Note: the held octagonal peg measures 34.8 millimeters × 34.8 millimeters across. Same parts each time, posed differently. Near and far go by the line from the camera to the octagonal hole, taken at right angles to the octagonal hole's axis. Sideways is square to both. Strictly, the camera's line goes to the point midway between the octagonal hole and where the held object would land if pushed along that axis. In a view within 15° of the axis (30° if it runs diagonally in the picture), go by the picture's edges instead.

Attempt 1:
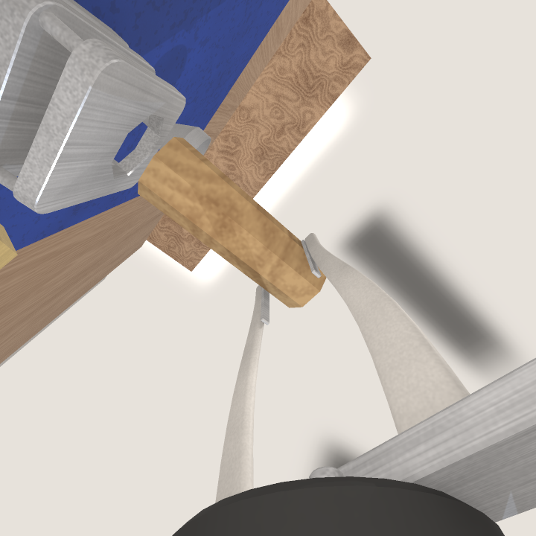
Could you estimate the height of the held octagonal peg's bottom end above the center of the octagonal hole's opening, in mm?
12.5

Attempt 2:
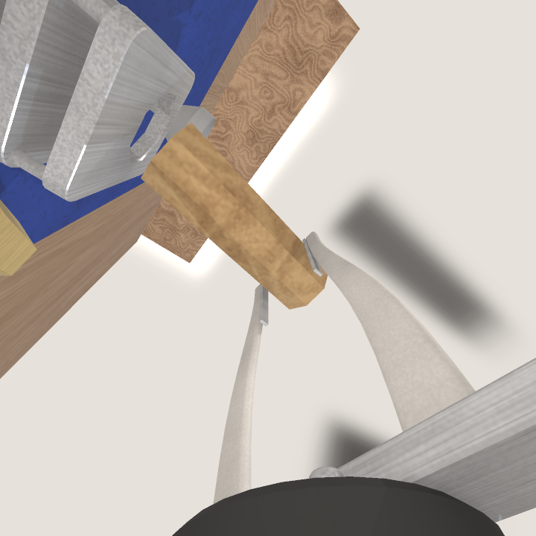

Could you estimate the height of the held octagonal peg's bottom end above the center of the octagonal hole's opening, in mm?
11.5

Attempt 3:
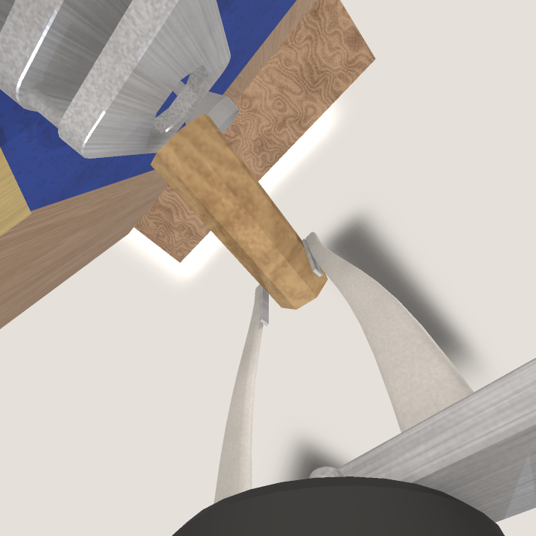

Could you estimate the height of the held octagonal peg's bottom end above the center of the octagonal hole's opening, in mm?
8.8

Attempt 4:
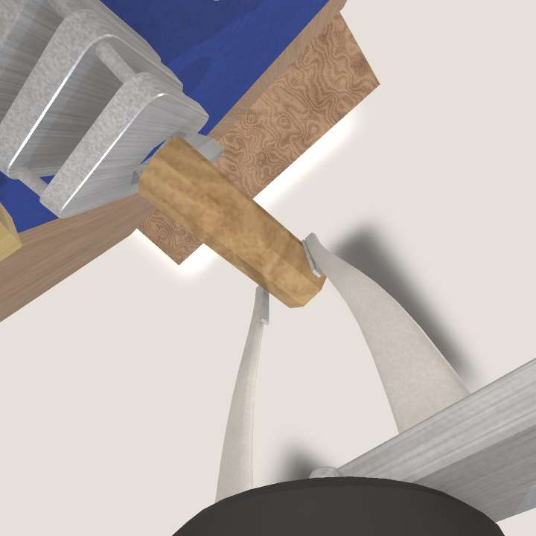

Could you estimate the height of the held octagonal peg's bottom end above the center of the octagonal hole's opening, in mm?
3.1

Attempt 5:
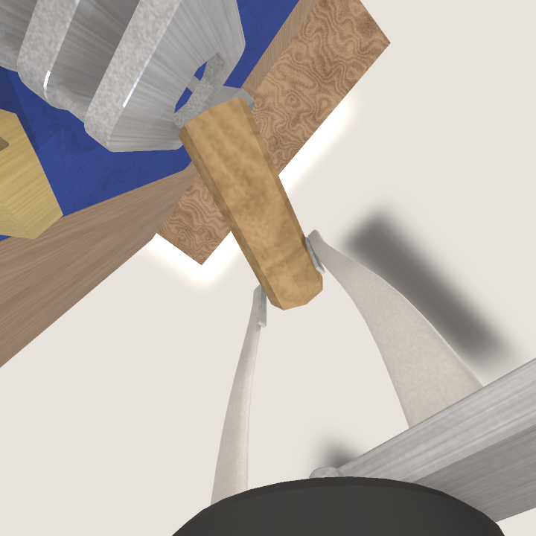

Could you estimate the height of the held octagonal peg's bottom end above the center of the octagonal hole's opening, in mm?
8.8

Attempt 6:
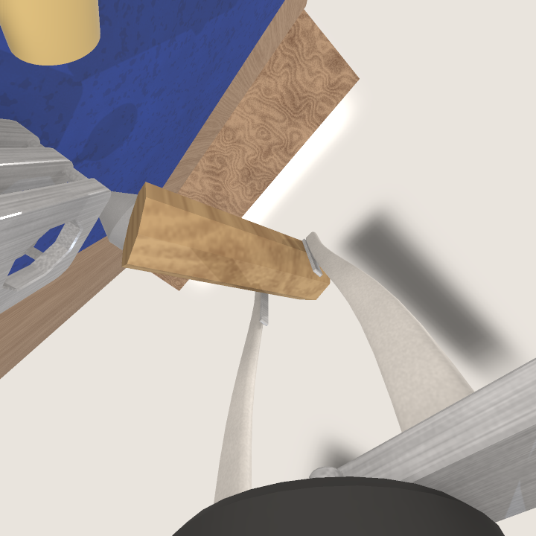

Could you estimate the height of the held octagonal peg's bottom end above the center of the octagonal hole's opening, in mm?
20.9

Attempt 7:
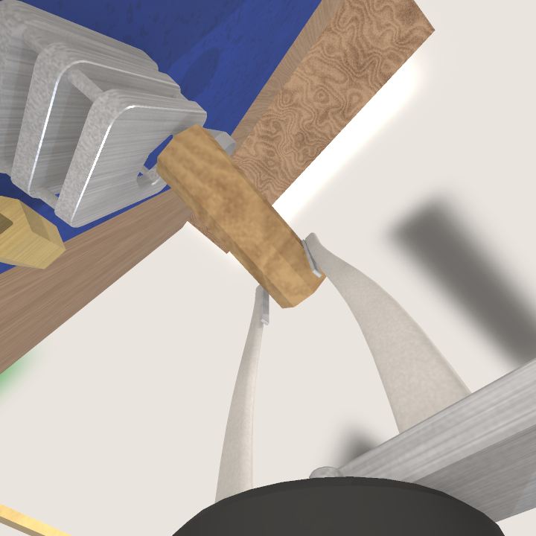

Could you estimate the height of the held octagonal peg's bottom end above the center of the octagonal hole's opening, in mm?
3.6

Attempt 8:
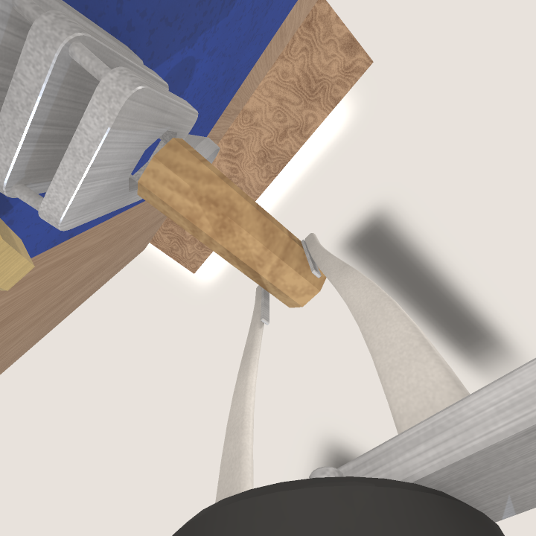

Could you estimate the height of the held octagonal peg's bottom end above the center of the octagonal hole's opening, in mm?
3.6
